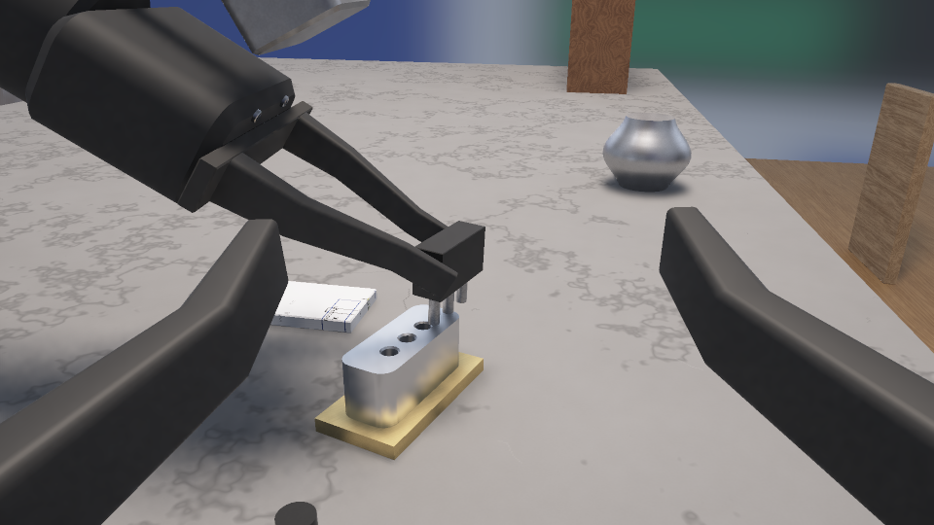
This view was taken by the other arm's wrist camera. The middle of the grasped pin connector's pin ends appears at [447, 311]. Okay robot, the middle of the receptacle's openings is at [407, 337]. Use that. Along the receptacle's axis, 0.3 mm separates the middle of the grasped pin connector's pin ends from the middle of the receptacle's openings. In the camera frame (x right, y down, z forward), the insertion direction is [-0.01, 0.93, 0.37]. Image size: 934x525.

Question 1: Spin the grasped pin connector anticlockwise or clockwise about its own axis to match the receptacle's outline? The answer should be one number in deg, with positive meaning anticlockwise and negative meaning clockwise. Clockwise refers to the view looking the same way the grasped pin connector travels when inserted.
-0.8

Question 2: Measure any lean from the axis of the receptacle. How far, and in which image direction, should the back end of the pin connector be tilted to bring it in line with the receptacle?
2.1° to the left

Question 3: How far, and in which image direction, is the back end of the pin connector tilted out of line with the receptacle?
2.1° to the right

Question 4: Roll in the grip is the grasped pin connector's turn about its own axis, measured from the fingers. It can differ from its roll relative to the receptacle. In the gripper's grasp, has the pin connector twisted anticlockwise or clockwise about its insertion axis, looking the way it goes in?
Clockwise

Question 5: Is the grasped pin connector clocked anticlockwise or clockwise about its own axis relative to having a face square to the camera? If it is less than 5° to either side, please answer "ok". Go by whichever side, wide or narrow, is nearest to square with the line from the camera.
Clockwise

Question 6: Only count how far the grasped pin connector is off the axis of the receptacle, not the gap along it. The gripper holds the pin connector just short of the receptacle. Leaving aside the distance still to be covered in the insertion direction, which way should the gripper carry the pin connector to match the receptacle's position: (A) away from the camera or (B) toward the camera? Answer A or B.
B

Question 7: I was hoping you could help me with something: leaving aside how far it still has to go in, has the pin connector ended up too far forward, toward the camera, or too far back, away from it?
back

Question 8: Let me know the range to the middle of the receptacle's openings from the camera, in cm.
26.7 cm

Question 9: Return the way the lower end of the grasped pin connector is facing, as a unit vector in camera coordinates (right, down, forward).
[-0.05, 0.92, 0.39]

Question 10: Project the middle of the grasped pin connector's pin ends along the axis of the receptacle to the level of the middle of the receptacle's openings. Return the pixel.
[447, 312]

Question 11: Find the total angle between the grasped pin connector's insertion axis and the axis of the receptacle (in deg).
2.5°
